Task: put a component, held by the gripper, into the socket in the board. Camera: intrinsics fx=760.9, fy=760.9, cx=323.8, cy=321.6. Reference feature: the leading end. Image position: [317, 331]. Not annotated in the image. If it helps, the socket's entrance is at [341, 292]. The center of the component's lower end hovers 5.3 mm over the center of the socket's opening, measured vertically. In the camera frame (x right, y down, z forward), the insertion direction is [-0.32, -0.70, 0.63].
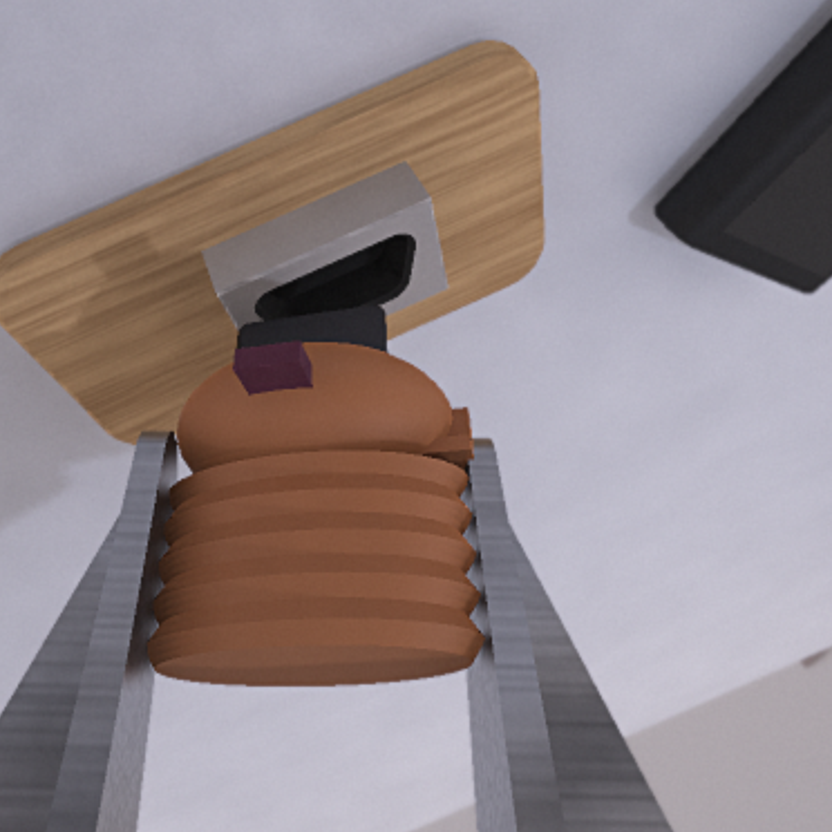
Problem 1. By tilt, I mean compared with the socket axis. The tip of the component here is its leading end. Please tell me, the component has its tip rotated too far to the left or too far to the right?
Too far to the right.
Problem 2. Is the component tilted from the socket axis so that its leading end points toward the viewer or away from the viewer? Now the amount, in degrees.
0 degrees
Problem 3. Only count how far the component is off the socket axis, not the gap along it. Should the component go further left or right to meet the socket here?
right
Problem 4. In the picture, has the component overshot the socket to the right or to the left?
It has overshot to the left.
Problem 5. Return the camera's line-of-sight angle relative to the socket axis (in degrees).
49
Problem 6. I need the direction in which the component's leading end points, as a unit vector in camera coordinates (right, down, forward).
[0.02, -0.81, 0.59]
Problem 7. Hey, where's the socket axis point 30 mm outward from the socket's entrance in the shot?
[434, 478]
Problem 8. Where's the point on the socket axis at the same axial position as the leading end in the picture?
[355, 319]
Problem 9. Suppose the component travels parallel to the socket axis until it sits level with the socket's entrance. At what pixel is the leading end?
[304, 303]
